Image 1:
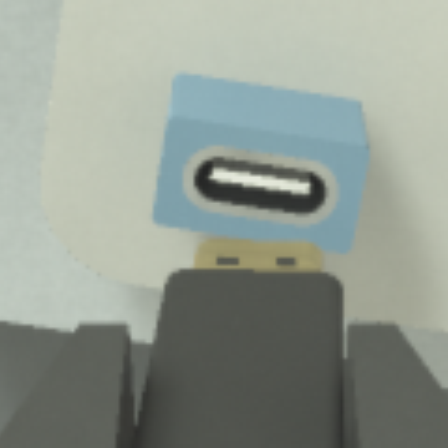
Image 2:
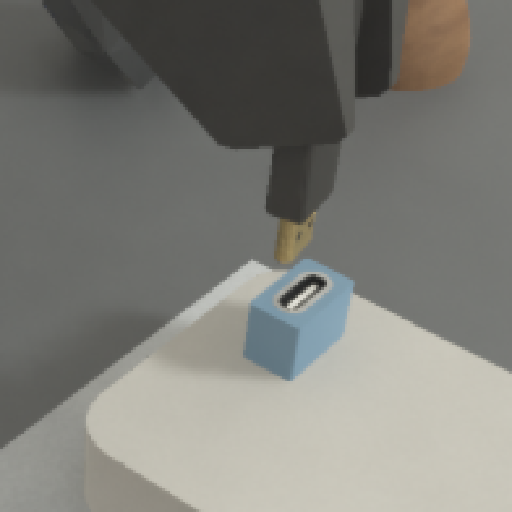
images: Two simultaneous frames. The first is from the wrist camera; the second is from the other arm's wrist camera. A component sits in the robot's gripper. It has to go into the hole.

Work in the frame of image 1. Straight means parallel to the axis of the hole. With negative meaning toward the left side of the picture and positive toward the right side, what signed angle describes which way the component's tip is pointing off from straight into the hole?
+3°
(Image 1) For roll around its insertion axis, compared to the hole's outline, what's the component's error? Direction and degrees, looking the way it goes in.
Counterclockwise 9°
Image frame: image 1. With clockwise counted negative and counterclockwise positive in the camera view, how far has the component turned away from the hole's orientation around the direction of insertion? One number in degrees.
+9°
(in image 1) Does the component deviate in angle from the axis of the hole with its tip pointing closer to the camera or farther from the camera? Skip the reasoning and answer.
closer
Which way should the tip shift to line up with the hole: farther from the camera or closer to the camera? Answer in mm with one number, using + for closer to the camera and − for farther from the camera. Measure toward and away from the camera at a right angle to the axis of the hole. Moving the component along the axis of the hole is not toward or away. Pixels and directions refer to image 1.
+2
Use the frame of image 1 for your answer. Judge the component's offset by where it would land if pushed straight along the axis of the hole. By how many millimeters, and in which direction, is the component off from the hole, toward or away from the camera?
2 mm away from the camera
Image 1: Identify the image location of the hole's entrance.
[260, 185]
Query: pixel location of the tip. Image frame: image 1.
[259, 255]
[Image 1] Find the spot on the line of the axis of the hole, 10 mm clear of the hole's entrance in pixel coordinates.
[260, 248]
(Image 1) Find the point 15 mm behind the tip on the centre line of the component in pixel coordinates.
[247, 375]
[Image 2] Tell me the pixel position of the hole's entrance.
[302, 292]
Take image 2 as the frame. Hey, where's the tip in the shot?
[292, 248]
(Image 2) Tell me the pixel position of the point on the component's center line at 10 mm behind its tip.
[302, 182]
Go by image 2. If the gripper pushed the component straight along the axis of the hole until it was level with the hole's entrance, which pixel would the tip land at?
[286, 285]
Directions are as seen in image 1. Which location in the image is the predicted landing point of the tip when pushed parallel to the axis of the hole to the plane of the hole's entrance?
[259, 218]
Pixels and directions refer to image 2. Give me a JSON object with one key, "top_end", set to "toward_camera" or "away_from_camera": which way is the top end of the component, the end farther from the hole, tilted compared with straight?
{"top_end": "away_from_camera"}
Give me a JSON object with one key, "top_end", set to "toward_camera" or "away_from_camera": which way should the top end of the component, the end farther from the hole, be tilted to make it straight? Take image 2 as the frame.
{"top_end": "toward_camera"}
